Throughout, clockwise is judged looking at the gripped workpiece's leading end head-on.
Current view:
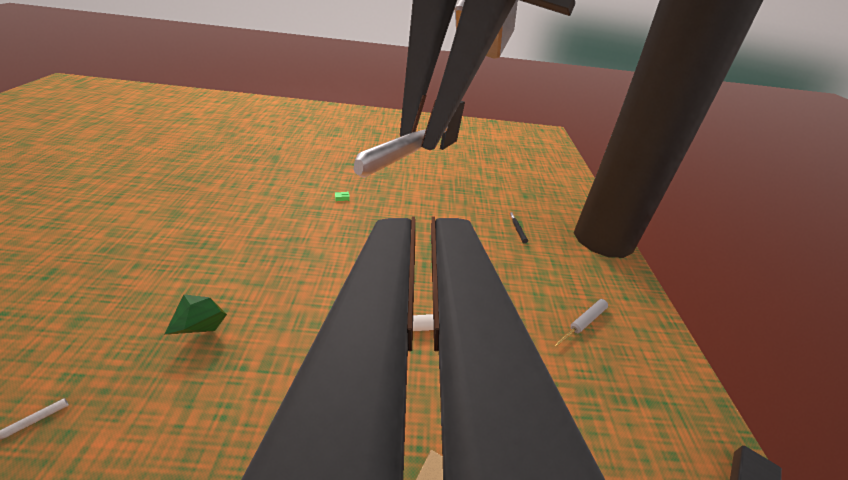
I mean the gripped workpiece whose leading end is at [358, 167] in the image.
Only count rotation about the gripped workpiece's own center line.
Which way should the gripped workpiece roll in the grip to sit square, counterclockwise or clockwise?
clockwise
